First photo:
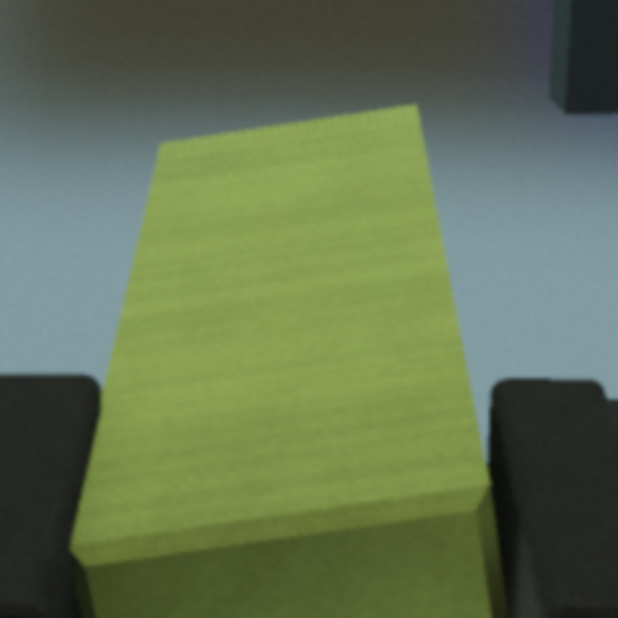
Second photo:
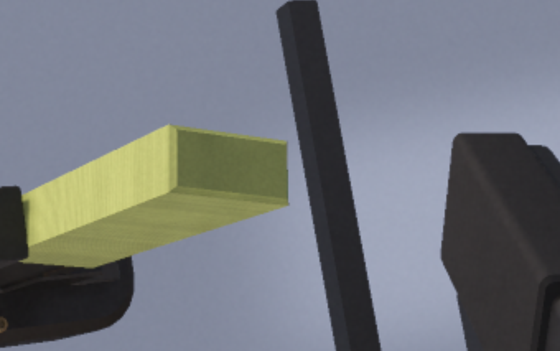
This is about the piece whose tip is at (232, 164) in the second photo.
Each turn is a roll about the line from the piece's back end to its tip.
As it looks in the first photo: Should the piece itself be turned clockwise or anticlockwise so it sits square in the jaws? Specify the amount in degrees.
Clockwise, 9.6 degrees
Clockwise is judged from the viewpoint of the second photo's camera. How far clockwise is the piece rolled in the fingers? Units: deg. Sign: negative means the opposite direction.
9.6
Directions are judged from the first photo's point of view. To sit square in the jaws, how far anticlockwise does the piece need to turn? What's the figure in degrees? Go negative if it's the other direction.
-9.6
